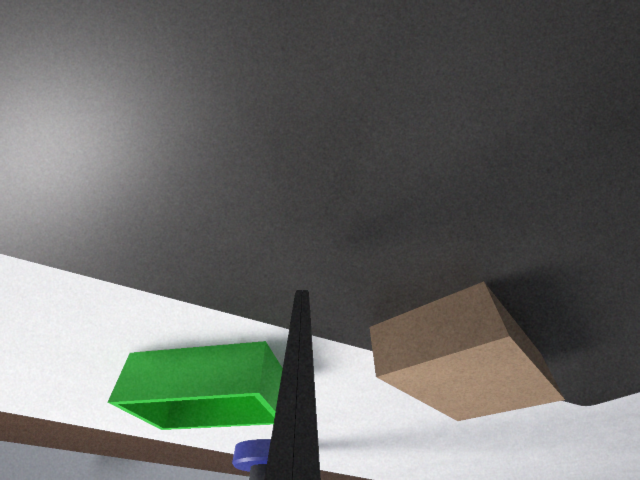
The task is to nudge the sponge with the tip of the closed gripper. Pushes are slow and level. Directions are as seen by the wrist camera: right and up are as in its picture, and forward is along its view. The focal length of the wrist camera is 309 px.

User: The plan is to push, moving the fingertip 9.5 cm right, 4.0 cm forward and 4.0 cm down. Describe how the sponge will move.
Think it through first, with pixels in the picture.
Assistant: The push goes from (302, 292) to (485, 354).
In the picture, it goes mostly right.
The center of mass is at (468, 363). Projected to the push's height, it's at (471, 372).
The push's line passes above the center of mass.
Pushing right, above the center of mass, turns it clockwise.
Answer: It slides, and turns clockwise by about 15° (seen from above).

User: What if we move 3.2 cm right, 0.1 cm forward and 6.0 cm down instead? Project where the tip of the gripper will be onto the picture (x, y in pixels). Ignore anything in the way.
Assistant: (382, 438)
